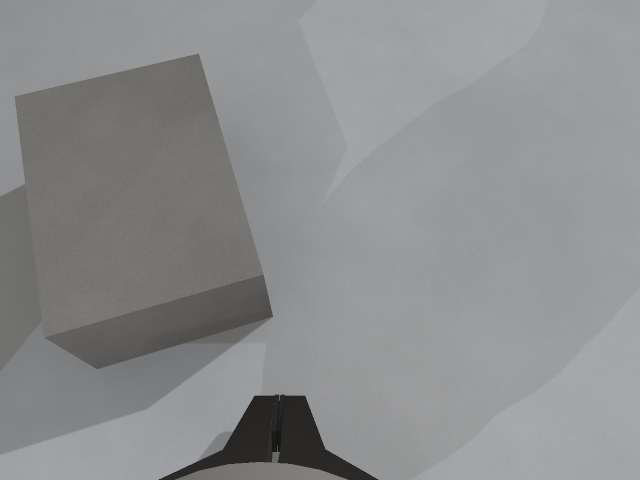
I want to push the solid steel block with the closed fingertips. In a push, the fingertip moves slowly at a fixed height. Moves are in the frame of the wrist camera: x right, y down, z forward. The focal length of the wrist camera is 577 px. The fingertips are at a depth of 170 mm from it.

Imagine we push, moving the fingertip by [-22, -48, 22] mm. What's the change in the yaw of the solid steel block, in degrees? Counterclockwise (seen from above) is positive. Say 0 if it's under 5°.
13

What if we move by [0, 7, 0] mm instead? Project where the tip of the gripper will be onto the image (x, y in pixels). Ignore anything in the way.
[280, 429]

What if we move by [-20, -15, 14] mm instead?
[219, 343]

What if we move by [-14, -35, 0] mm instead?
[233, 285]

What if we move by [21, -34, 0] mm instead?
[352, 289]
